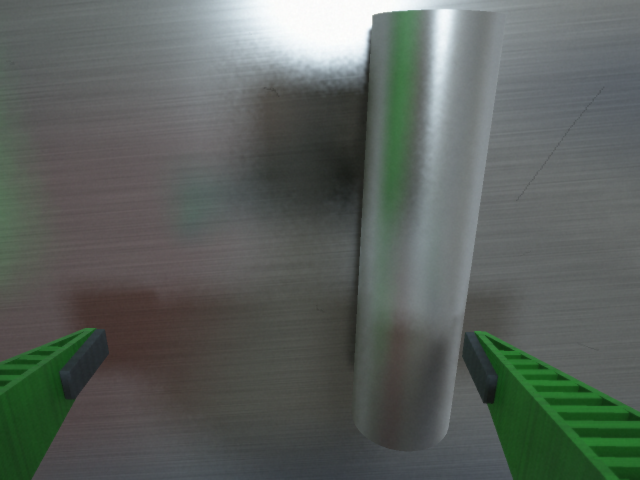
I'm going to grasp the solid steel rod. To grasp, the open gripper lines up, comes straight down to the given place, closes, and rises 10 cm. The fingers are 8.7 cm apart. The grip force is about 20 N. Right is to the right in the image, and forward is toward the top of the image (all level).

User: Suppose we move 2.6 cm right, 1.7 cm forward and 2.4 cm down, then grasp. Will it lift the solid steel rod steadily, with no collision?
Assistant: Yes.
